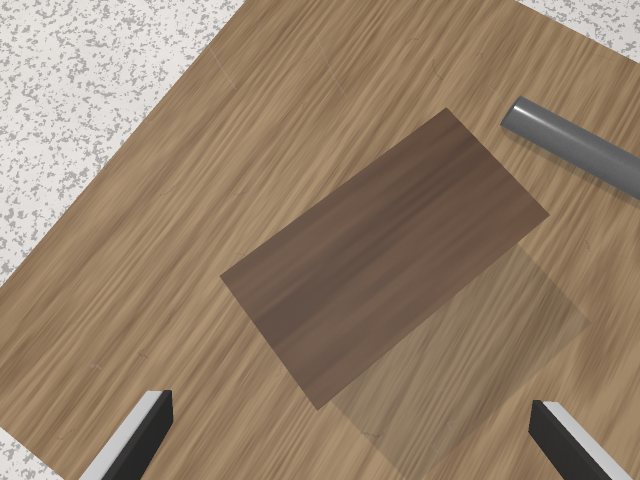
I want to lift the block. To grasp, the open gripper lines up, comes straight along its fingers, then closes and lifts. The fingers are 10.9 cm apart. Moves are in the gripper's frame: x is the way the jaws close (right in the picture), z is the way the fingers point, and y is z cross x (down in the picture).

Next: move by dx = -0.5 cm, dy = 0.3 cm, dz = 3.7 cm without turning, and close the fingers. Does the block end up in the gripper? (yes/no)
no

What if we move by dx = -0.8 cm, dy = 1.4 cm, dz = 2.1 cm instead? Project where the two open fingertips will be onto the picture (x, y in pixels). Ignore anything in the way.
(175, 403) and (473, 411)
